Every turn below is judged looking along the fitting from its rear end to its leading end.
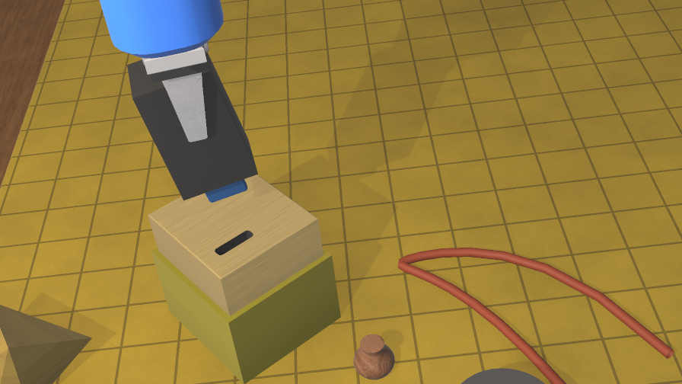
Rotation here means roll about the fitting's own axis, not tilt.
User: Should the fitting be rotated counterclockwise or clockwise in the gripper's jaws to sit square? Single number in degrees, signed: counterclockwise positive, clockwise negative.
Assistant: 0.4
